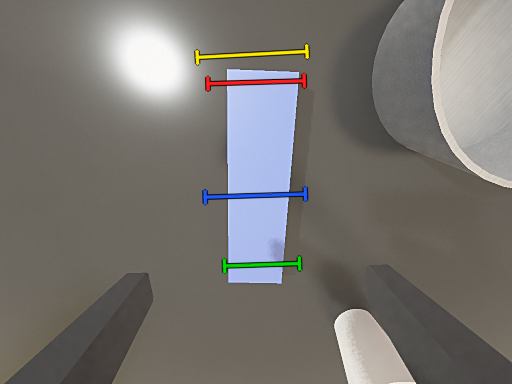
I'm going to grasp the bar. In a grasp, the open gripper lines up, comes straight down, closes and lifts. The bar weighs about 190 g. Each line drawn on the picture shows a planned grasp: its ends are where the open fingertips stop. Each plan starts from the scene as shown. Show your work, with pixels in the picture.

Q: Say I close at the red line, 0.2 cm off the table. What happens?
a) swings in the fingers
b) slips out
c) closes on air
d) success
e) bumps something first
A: Open fingertips: (207, 83) and (304, 80)
Way in: clear.
The fingers overlap it by 2.8 cm from their tips.
Width at the pads: 4.3 cm
Once gripped, the pads press on it head-on.
Weight: about 190 g
Center of mass: (258, 187), 7.8 cm horizontally from the middle of where it's gripped
The pads can hold that.
Answer: d

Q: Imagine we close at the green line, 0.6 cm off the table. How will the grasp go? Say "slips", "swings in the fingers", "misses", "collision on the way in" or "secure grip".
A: Open fingertips: (224, 266) and (299, 263)
Way in: clear.
The fingers overlap it by 2.5 cm from their tips.
Width at the pads: 4.3 cm
Once gripped, the pads press on it head-on.
Weight: about 190 g
Center of mass: (258, 187), 7.9 cm horizontally from the middle of where it's gripped
The pads can hold that.
Answer: secure grip
